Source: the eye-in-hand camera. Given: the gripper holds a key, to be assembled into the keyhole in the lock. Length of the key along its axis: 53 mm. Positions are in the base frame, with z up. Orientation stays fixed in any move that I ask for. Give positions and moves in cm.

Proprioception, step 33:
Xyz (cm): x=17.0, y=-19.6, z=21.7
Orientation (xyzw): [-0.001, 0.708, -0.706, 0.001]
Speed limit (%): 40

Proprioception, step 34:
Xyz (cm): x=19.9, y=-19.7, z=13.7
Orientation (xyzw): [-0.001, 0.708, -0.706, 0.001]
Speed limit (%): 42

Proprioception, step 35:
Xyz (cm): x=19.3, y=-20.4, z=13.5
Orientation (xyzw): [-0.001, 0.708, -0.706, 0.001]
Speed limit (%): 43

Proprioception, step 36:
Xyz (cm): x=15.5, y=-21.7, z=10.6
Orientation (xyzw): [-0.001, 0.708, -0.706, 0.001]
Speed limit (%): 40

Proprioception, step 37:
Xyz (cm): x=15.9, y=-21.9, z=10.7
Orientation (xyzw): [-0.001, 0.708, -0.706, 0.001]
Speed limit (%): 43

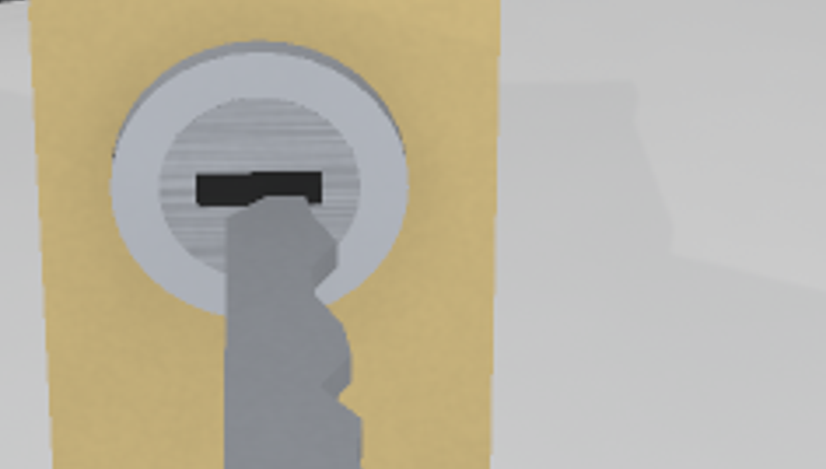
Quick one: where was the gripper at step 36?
x=15.5, y=-21.7, z=10.6
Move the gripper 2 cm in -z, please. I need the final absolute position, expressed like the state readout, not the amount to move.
x=15.9, y=-21.9, z=8.7
